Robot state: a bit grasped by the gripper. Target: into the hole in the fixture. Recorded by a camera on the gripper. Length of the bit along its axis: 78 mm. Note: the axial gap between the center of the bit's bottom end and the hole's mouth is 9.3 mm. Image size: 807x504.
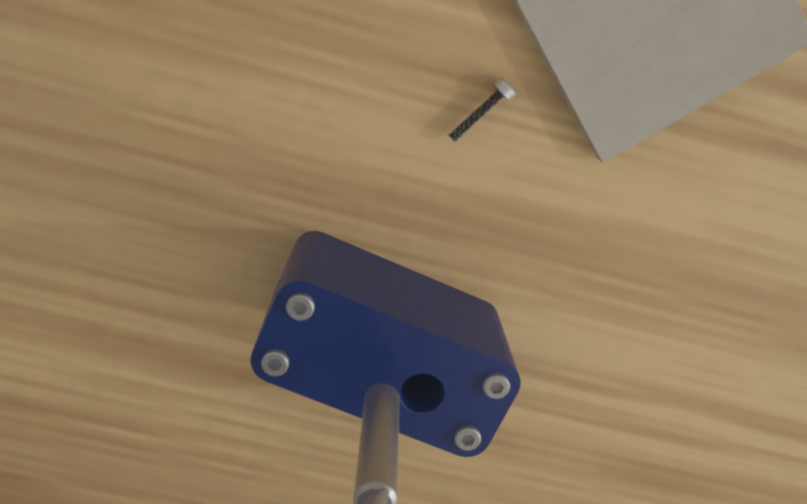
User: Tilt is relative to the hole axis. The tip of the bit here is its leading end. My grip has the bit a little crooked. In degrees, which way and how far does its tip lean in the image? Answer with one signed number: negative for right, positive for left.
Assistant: -2°
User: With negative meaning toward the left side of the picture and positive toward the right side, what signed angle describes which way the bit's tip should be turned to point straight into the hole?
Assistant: -2°
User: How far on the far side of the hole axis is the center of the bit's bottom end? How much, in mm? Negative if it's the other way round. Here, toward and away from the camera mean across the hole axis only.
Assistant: -4.8
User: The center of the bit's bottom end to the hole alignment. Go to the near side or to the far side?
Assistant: Far side
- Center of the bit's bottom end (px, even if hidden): (382, 397)
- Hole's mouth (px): (422, 393)
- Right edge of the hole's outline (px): (443, 392)
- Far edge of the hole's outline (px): (422, 413)
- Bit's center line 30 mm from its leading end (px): (376, 484)
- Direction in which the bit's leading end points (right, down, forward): [0.01, -0.32, 0.95]
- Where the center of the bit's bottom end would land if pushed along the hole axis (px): (382, 376)
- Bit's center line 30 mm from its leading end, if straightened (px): (381, 484)
